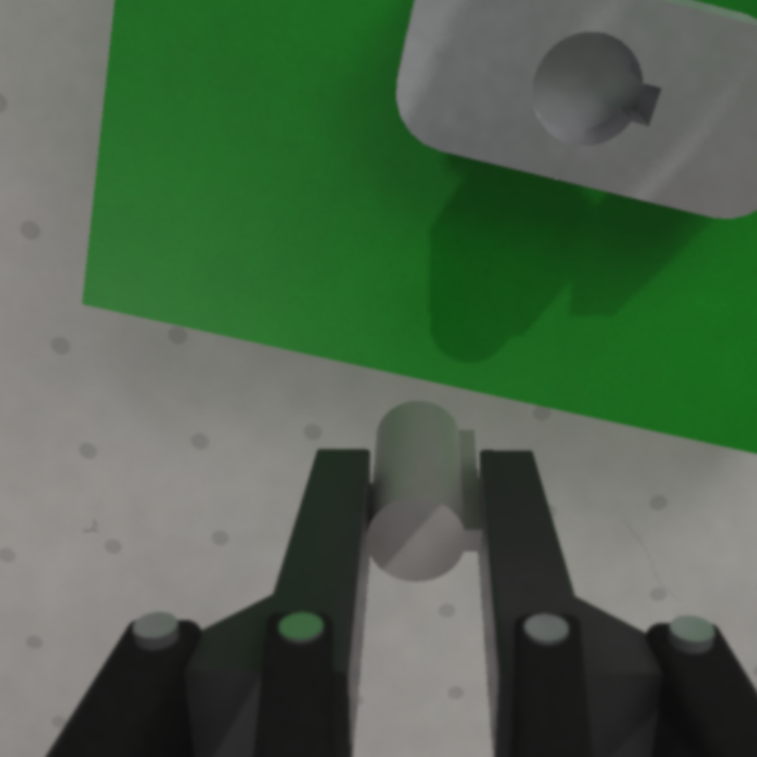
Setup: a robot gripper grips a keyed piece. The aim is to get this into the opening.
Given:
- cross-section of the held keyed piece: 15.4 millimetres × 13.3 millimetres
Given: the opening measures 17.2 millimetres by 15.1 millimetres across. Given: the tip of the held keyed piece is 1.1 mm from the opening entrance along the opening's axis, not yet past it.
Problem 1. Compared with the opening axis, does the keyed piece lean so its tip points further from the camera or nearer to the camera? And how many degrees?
0.0 deg
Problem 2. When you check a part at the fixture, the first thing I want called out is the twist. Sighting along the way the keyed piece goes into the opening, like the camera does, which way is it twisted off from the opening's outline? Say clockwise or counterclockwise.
counterclockwise
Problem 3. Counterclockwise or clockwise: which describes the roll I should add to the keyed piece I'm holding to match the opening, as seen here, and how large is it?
Clockwise, 13.2°.
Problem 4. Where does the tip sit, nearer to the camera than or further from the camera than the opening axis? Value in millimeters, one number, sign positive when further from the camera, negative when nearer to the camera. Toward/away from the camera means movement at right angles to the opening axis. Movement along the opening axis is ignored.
+47.7
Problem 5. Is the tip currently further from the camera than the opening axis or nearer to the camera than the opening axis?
Further
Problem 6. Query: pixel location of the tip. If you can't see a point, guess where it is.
(418, 439)
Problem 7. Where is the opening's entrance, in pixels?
(587, 90)
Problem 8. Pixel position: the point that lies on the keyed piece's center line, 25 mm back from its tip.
(416, 522)
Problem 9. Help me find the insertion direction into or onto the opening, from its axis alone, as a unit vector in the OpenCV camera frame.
[0.00, -0.46, 0.89]
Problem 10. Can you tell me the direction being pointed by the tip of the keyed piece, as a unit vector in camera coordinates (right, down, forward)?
[0.00, -0.46, 0.89]
